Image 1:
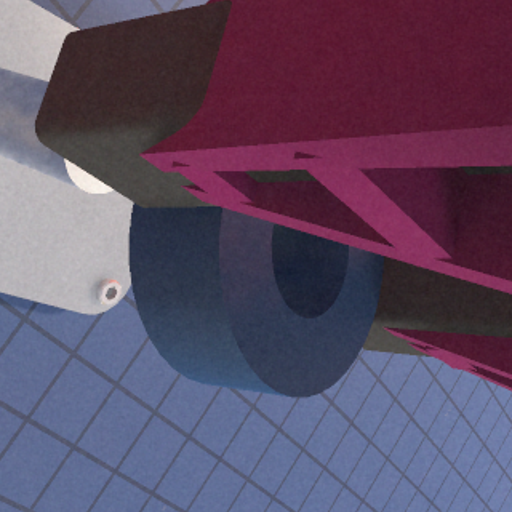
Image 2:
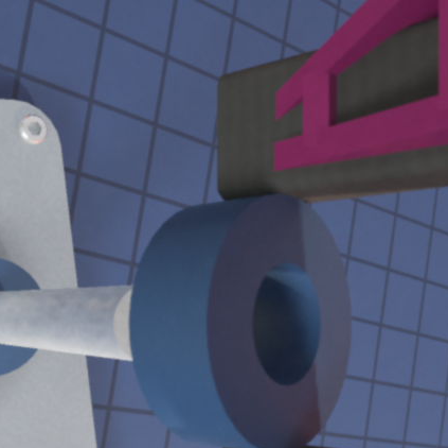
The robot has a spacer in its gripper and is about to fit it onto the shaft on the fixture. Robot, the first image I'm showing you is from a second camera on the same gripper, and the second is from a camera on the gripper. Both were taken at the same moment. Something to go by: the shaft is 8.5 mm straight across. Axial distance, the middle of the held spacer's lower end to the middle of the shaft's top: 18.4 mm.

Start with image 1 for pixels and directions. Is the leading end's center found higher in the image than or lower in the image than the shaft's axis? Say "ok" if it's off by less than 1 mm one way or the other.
Lower

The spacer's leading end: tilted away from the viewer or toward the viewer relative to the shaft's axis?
Toward

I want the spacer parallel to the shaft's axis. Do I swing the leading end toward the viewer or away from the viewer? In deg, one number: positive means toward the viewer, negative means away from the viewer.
-2

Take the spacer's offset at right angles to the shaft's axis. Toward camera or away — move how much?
1.0 mm away from the camera.

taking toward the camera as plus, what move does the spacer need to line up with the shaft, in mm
-1.0 mm

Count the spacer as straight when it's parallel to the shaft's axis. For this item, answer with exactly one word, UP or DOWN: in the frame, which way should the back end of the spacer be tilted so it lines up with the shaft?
DOWN

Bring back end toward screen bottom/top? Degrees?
Toward screen bottom, 17°
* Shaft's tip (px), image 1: [104, 147]
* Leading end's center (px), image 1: [223, 245]
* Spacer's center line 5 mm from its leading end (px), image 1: [278, 246]
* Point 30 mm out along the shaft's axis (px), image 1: [374, 243]
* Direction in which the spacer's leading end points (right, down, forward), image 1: [-0.78, 0.00, 0.63]
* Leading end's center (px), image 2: [211, 324]
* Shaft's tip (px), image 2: [148, 323]
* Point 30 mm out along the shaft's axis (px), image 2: [340, 331]
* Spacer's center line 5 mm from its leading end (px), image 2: [259, 324]
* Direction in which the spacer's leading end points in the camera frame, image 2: [-0.78, 0.00, 0.63]
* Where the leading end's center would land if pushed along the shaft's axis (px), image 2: [115, 320]
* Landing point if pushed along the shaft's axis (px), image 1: [80, 185]

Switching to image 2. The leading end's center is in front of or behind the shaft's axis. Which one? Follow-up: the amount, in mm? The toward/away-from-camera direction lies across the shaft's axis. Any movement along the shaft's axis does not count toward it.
In front, 4.1 mm
